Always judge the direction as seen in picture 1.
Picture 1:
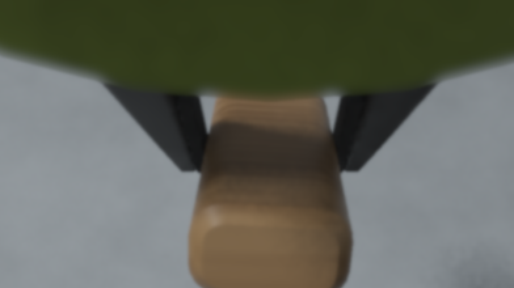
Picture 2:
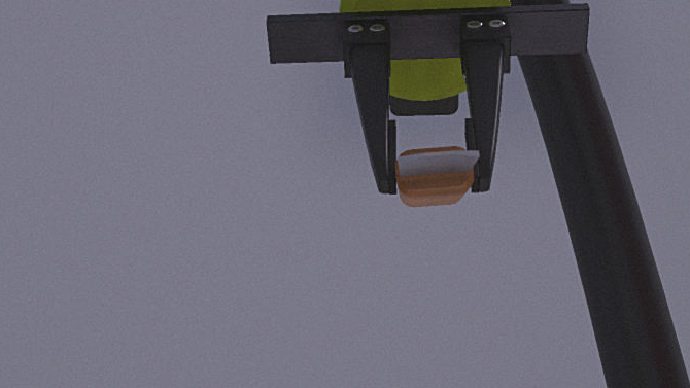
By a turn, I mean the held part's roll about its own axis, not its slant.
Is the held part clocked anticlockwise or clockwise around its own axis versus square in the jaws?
clockwise
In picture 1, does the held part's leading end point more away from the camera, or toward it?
away
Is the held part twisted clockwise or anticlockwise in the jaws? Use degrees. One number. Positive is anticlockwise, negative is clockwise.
-3
